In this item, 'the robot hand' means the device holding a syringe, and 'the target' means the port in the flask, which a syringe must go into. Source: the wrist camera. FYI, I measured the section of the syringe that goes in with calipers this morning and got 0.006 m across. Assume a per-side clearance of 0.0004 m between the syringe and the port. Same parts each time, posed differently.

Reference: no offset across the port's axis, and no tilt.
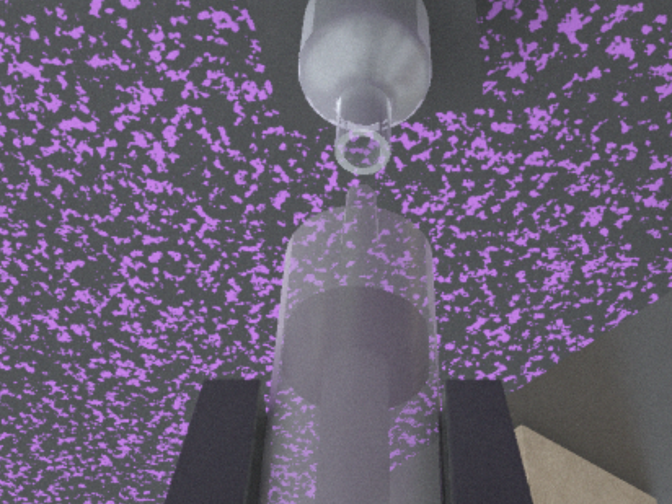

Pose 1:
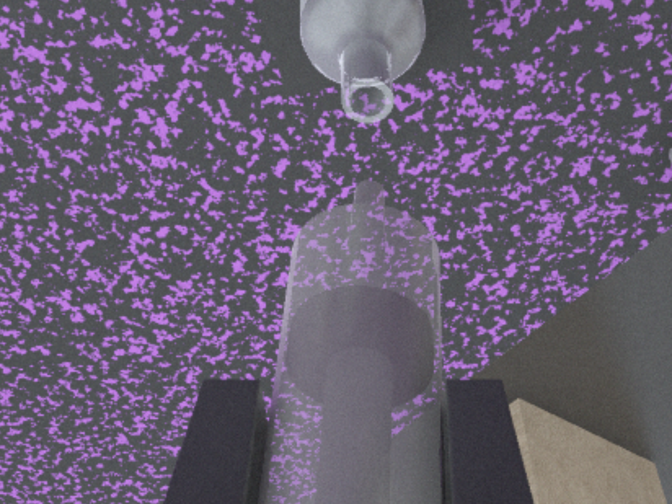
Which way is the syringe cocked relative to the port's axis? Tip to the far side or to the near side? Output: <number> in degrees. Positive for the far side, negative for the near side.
0
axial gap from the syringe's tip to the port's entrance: 27 mm

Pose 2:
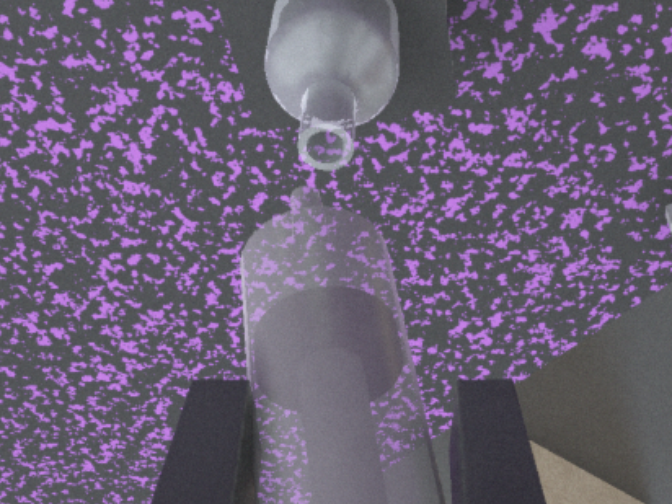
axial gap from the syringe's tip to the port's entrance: 12 mm
